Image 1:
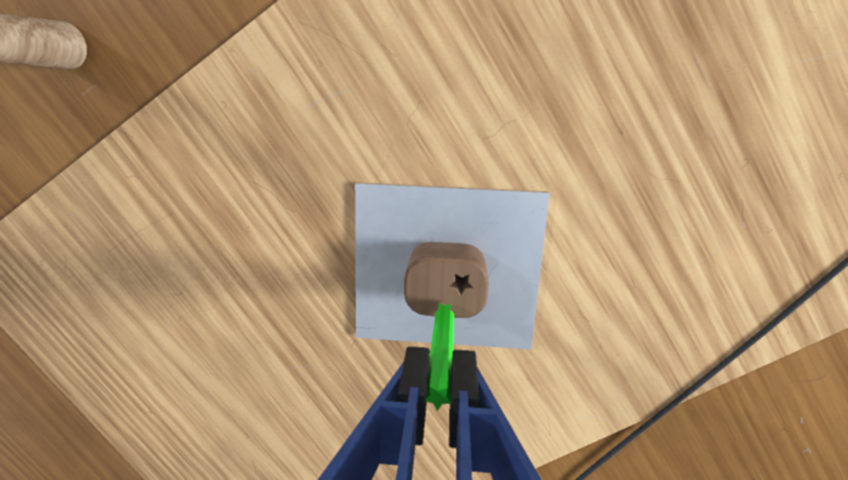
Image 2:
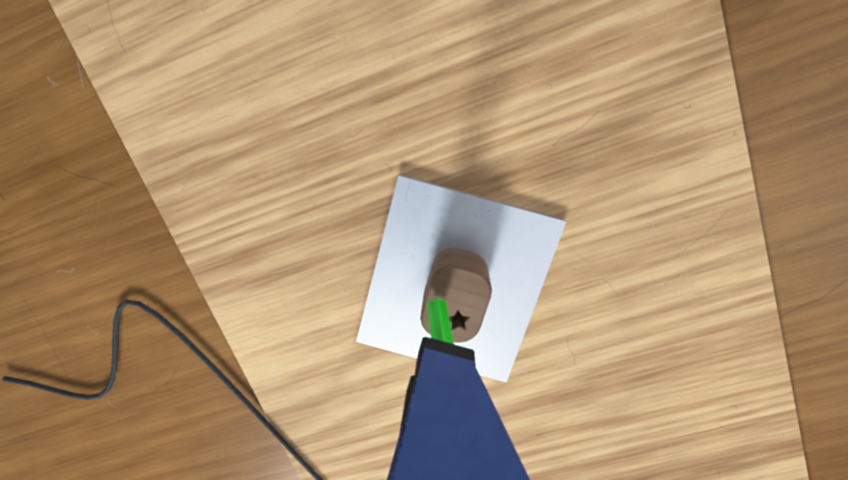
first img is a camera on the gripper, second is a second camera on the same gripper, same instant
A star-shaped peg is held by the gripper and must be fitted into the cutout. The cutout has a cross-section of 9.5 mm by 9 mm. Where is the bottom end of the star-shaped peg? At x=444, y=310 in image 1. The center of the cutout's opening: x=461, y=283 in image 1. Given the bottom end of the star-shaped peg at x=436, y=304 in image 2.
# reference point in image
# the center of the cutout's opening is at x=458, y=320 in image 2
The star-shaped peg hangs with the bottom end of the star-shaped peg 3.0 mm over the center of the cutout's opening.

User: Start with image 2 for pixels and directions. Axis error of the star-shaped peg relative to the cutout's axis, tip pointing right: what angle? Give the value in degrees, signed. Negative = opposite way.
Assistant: -6
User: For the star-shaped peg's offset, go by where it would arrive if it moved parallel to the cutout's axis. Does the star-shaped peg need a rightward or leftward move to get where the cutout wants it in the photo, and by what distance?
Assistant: Rightward, 9.1 mm
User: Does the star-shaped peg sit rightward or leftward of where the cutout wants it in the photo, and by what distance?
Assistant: Leftward, 9.1 mm
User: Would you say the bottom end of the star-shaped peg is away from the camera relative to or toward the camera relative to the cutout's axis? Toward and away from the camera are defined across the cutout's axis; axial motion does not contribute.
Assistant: toward
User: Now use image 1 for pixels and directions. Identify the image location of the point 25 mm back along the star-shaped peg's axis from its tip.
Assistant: x=442, y=334
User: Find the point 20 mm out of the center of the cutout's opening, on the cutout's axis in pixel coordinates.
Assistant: x=462, y=304
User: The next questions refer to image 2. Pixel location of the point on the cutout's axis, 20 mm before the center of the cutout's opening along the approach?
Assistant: x=458, y=345
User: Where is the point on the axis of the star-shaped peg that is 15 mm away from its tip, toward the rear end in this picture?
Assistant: x=439, y=321
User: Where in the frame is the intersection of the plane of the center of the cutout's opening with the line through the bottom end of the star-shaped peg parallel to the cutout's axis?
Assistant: x=436, y=300
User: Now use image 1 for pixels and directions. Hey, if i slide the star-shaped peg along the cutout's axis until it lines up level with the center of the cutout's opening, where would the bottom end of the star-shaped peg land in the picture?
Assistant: x=444, y=307
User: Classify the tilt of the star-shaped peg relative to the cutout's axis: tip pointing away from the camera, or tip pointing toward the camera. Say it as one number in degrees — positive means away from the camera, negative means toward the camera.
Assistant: 6
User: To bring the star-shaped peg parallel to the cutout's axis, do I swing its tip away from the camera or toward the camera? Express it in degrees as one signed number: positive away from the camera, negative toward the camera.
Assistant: -6
